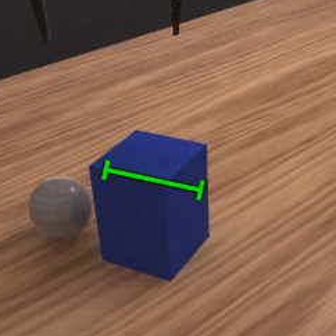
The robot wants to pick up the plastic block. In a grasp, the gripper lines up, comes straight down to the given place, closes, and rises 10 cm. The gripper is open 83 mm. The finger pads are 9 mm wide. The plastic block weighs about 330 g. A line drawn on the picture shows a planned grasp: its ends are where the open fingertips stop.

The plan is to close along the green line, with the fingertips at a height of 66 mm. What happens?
It's held firmly, and lifts cleanly.
